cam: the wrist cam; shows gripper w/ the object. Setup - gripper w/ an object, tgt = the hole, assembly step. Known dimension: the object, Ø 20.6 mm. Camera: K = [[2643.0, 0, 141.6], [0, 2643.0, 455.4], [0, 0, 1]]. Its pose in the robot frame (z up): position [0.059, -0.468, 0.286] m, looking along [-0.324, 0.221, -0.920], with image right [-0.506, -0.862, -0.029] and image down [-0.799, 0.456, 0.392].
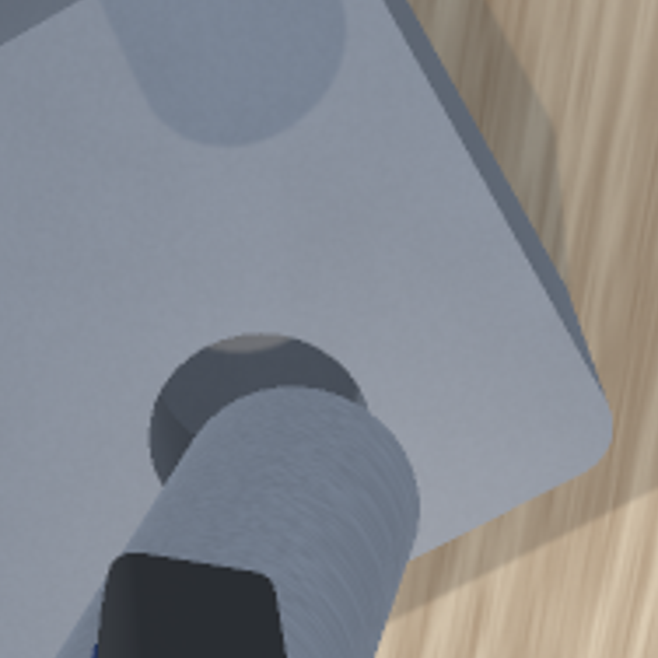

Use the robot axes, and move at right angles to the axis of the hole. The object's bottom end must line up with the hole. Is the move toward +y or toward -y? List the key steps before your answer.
Move to the right ≈ -3.2 mm, along [-0.45, -0.89, 0.00]
Move away from the viewer ≈ 13.6 mm, along [-0.89, 0.45, 0.00]
y: -3.2 × -0.89 + 13.6 × 0.45 = 9.0 mm
Answer: +y

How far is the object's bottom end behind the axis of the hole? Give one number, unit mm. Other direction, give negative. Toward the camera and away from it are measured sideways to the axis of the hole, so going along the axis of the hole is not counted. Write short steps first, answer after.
Tip at [297, 503], hole at [260, 438]
Gap along the axis ≈ 47.1 mm
Pushed straight in, it lands at [286, 312]
Its miss has a component of 124.3 px toward the viewer
Scale that way ≈ 9.16 px/mm
Offset = 124.3 / 9.16 = 13.6 mm
Answer: -13.6

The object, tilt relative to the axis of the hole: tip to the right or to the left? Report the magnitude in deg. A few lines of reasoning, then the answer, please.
Tip at [297, 503]
10 mm back along its center line: [278, 544]
If it were straight, that would be at [301, 554]
The difference has a component of 22.3 px to the left
At about 12.39 px/mm, that's 22.3 / 12.39 = 1.8 mm
Its tail end leans asin(1.8 / 10) = 10° that way, so its tip points to the right
Answer: 10 degrees right

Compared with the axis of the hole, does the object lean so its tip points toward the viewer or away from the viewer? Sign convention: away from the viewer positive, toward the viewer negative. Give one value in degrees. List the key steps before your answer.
Tip at [297, 503]
10 mm back along its center line: [278, 544]
If it were straight, that would be at [301, 554]
The difference has a component of 9.6 px toward the viewer
At about 11.21 px/mm, that's 9.6 / 11.21 = 0.9 mm
Its tail end leans asin(0.9 / 10) = 5° that way, so its tip points away from the viewer
Answer: 5

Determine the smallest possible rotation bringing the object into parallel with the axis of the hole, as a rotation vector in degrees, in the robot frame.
[7, -9, 0]

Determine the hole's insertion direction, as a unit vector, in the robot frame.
[0.00, 0.00, -1.00]

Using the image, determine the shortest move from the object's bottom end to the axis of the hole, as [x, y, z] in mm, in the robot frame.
[-10.7, 9.0, 0.0]
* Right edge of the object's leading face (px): [419, 505]
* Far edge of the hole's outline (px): [265, 539]
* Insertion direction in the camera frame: [0.03, -0.39, 0.92]
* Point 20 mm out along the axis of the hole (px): [262, 518]
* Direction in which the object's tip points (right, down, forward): [0.21, -0.31, 0.93]
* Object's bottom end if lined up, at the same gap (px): [267, 648]
